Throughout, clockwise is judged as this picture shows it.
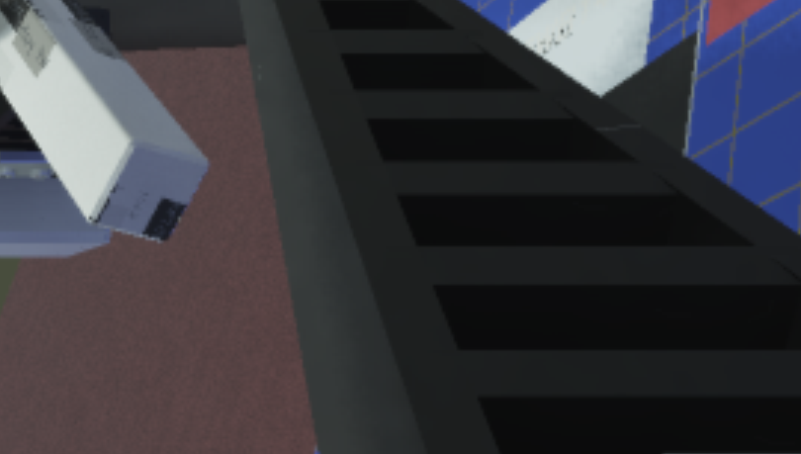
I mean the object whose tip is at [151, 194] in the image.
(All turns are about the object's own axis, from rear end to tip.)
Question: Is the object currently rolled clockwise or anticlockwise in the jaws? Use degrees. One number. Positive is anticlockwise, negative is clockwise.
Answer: -15

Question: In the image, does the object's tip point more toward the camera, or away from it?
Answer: Toward
